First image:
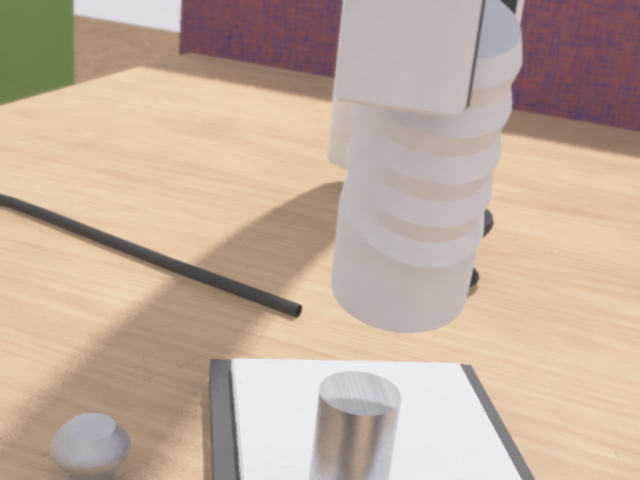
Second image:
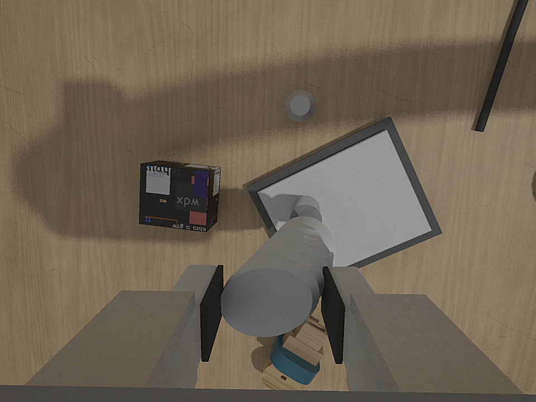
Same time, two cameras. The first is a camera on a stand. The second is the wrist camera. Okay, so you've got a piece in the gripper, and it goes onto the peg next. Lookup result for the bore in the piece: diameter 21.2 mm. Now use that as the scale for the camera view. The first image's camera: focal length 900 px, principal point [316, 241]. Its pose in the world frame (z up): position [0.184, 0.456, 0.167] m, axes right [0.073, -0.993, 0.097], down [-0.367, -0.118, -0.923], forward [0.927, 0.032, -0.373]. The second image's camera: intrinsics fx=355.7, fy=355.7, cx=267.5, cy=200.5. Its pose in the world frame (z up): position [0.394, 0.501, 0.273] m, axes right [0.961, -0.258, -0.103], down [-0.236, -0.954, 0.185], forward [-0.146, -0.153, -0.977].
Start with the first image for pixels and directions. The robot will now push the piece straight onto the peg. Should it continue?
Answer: No. Tilt the piece's tail end 14° away from the camera, pivoting on its leading end. Shift the piece 6 mm left and 1 mm away from the camera. Then slide it straight on.
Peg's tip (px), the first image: [360, 392]
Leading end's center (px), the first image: [398, 288]
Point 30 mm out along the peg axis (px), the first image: [374, 284]
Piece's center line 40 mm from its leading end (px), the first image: [422, 141]
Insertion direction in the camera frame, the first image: [-0.10, 0.92, 0.37]
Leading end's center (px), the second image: [305, 243]
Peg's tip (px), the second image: [305, 220]
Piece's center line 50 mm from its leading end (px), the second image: [278, 282]
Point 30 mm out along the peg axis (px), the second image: [305, 233]
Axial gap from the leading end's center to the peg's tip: 30 mm
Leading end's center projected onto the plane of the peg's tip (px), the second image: [305, 229]
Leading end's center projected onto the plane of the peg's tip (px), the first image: [382, 398]
